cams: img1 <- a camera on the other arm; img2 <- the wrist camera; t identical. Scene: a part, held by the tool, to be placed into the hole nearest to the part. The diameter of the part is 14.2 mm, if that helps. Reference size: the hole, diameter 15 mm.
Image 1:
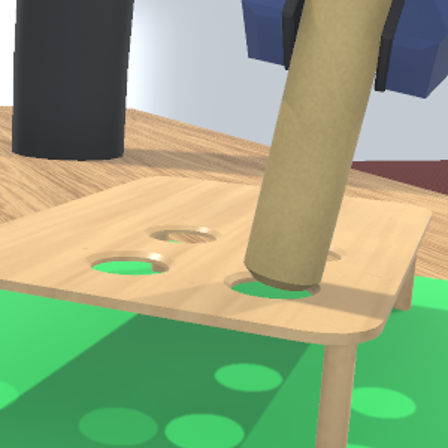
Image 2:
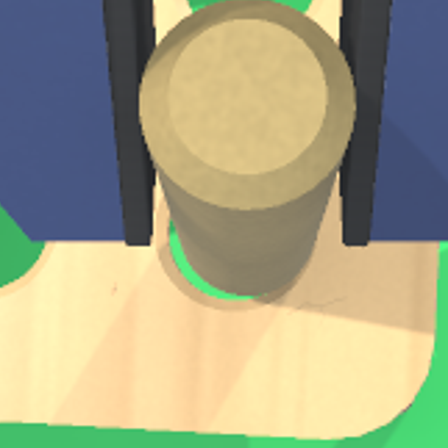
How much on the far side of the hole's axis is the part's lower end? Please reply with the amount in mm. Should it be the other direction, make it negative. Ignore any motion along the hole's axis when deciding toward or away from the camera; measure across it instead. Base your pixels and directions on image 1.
-1
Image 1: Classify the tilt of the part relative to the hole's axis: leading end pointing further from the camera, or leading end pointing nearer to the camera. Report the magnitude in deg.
1° further
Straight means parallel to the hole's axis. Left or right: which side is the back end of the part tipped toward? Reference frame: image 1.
Right
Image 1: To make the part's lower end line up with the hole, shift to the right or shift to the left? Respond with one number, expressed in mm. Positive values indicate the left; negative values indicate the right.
1
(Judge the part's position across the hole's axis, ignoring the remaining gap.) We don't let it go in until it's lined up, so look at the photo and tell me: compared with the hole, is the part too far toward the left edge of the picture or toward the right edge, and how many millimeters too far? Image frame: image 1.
Toward the right edge, 1 mm
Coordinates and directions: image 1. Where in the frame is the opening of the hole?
(271, 284)
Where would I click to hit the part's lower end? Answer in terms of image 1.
(279, 280)
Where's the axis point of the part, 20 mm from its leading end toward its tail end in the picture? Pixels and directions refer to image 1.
(306, 172)
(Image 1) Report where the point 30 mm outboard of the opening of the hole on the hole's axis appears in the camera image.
(285, 116)
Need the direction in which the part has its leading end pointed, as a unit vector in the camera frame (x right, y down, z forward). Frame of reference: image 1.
[-0.21, 0.95, 0.25]
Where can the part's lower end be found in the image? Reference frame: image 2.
(247, 230)
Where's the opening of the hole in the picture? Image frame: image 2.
(235, 229)
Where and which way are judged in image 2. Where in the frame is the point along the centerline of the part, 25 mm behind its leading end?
(247, 190)
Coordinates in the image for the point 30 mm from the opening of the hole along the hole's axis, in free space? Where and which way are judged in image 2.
(178, 183)
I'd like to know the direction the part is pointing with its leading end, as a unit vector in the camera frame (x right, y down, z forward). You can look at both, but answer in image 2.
[0.00, 0.09, 1.00]
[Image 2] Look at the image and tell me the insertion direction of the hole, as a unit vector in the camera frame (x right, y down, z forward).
[0.15, 0.07, 0.99]
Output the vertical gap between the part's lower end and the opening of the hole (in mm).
1
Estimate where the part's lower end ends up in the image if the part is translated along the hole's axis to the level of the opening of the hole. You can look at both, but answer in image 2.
(248, 232)
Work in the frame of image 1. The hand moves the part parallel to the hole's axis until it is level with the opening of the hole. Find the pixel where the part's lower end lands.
(279, 285)
